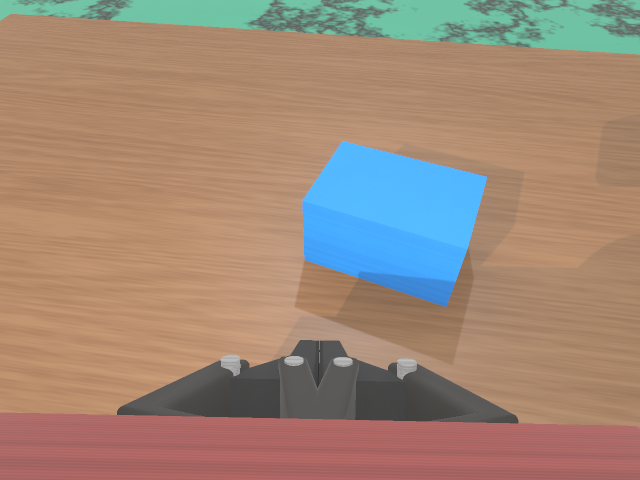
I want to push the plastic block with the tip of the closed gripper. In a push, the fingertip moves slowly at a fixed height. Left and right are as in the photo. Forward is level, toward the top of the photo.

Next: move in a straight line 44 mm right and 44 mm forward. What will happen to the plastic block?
It slides, and turns counterclockwise by about 25° (seen from above).
